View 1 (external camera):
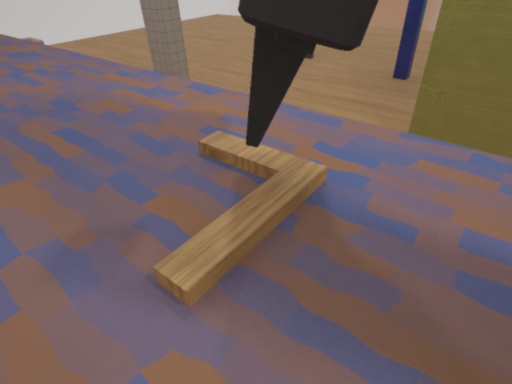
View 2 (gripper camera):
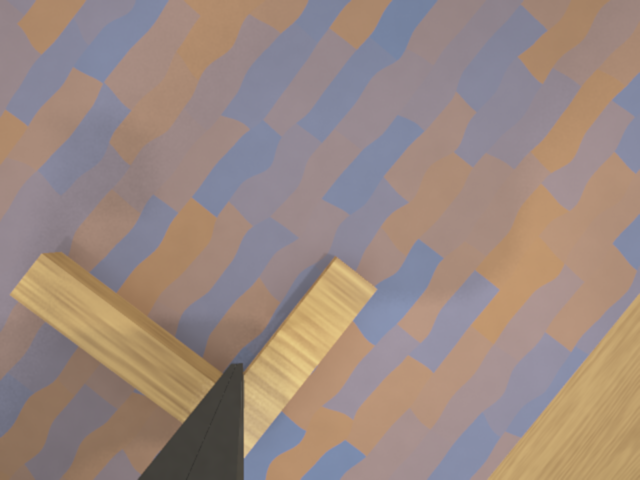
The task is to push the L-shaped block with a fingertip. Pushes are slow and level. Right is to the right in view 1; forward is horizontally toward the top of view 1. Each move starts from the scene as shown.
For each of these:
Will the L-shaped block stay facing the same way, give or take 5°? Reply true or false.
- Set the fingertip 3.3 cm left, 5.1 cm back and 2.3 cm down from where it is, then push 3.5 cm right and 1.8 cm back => false
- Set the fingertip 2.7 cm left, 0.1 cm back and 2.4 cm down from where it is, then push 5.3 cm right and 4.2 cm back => true
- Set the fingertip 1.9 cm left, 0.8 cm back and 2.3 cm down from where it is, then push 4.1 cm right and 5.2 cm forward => false
